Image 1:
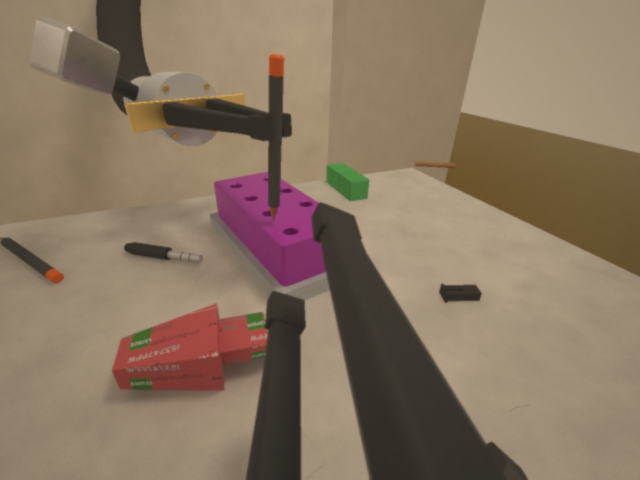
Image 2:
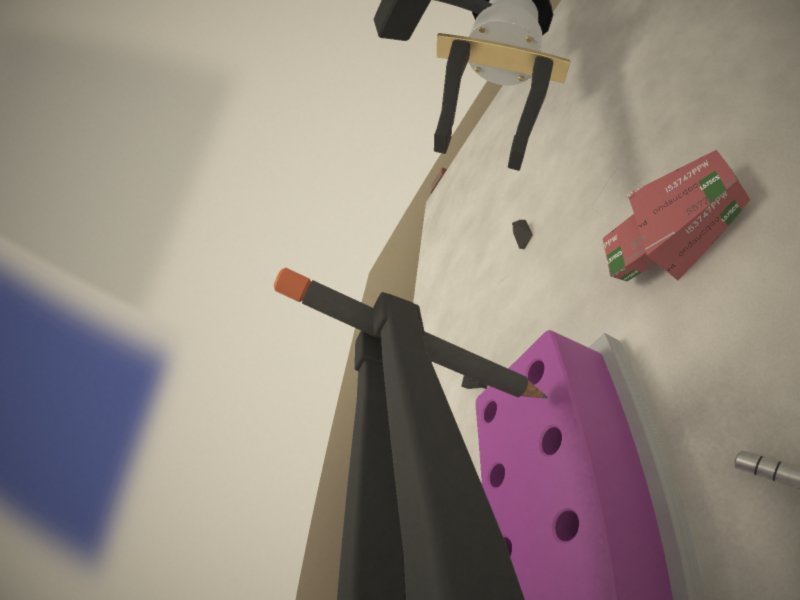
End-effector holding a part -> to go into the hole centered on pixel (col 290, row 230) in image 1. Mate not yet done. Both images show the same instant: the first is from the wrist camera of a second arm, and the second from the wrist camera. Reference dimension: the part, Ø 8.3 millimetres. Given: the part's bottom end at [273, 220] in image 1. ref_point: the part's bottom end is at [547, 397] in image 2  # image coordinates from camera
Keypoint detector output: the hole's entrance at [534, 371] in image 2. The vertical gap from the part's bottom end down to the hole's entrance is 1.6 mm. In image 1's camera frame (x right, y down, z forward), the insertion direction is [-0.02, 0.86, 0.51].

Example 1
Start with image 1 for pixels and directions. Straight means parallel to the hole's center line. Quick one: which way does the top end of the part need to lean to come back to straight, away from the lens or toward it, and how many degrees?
Away from the lens, 5°
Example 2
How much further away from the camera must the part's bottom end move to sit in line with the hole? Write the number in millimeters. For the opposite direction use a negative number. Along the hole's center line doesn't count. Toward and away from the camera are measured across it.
-12.7
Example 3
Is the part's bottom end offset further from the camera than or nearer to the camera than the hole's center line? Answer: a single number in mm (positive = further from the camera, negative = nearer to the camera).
+12.7
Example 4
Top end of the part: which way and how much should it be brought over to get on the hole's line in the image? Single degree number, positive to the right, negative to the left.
-4°
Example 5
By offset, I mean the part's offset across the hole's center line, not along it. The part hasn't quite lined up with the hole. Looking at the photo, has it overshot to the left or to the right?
It has overshot to the left.
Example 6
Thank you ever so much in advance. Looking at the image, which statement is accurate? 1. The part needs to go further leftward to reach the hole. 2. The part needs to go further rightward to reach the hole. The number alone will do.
2
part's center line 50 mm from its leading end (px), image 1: [274, 153]
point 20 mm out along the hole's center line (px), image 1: [290, 204]
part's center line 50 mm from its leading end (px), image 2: [432, 348]
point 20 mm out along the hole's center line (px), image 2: [497, 357]
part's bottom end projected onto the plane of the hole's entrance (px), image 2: [550, 398]
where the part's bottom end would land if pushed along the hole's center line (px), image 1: [273, 222]
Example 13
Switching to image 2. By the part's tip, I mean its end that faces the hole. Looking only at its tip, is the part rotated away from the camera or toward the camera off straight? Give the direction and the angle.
Toward the camera, 5°
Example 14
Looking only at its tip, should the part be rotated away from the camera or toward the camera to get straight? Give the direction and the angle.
Away from the camera, 5°
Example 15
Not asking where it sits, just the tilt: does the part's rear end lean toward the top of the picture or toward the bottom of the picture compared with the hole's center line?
up
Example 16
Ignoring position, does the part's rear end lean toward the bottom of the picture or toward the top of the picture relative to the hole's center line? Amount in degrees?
up, 3 deg
